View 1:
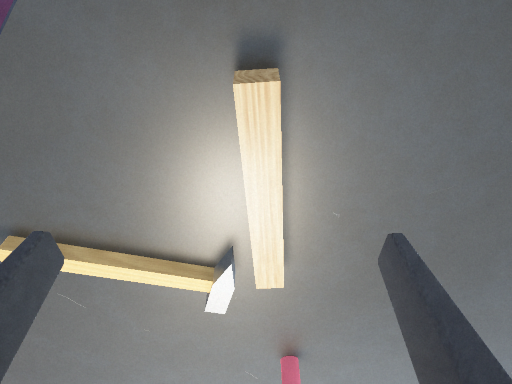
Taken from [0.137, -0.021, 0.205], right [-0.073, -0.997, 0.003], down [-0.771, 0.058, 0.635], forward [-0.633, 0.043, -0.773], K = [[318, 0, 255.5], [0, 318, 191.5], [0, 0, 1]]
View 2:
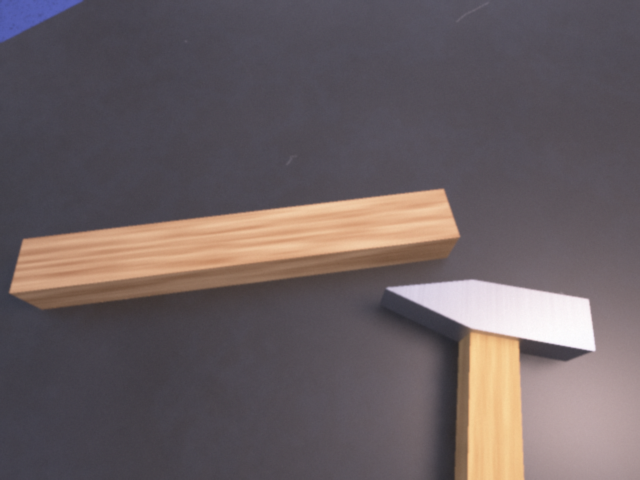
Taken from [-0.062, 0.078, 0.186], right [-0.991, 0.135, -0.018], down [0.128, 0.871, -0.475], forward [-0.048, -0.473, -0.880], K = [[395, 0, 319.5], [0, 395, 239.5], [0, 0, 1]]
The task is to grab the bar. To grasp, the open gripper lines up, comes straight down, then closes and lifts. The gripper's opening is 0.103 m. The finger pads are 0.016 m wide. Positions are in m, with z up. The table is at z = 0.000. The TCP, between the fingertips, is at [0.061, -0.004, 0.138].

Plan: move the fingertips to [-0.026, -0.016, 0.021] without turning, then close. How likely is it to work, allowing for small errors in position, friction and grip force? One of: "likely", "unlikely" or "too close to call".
too close to call

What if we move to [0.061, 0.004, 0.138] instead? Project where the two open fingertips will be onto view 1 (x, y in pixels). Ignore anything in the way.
[30, 246] and [354, 248]

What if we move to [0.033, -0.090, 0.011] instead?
[292, 121] and [445, 123]

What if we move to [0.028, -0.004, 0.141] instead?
[95, 309] and [369, 309]
